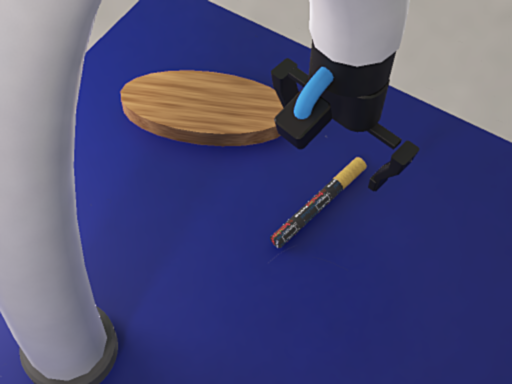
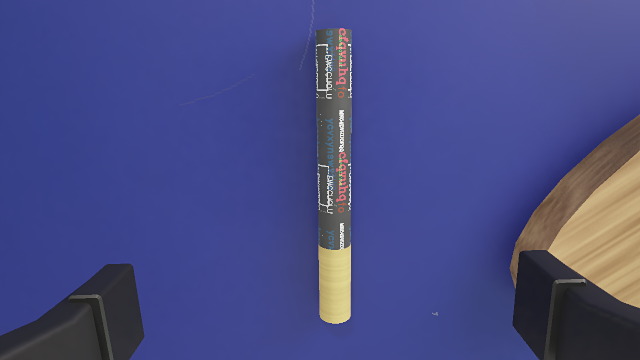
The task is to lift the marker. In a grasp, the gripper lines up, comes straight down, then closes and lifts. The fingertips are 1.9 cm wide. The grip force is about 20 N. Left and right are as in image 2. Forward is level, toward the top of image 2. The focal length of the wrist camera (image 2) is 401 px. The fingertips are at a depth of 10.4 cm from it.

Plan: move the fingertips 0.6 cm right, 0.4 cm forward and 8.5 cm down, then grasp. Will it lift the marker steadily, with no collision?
No

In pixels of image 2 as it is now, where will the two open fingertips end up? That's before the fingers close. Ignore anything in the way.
(230, 194) and (440, 187)
